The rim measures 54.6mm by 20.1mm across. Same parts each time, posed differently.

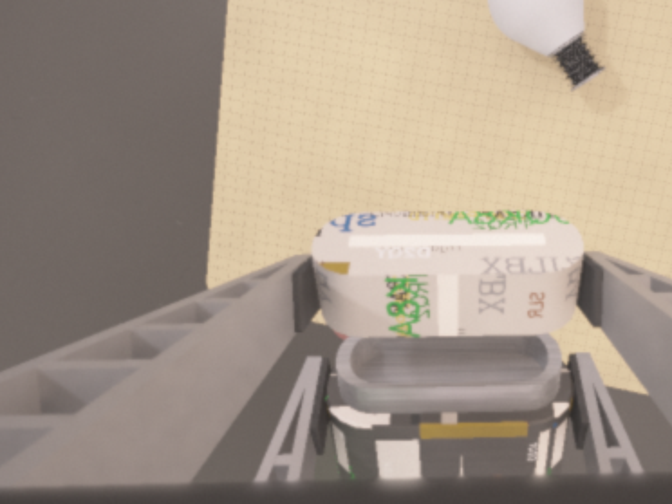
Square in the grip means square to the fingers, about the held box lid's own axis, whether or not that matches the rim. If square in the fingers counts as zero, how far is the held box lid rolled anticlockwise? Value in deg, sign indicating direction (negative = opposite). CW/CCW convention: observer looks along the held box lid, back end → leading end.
0

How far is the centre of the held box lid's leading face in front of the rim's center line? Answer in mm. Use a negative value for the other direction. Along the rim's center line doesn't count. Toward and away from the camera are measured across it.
0.0
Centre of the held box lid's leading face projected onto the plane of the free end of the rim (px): (449, 354)
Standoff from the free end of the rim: 17.2 mm

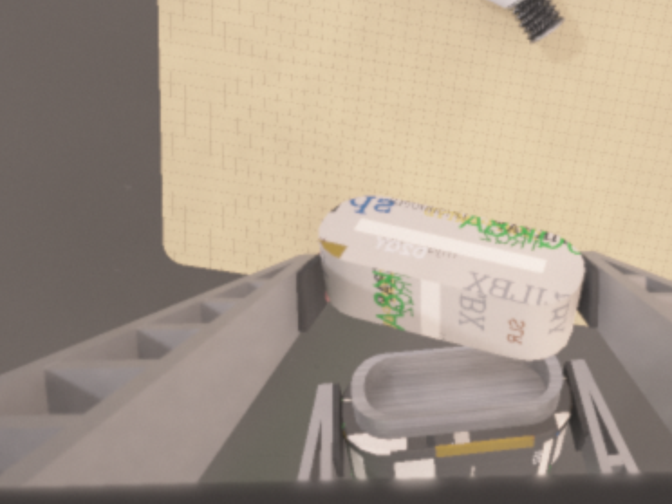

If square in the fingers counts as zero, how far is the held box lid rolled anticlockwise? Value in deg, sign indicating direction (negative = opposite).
-18

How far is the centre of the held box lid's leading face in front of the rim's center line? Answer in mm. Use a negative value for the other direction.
-1.2
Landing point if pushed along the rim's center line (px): (447, 374)
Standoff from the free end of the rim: 29.0 mm
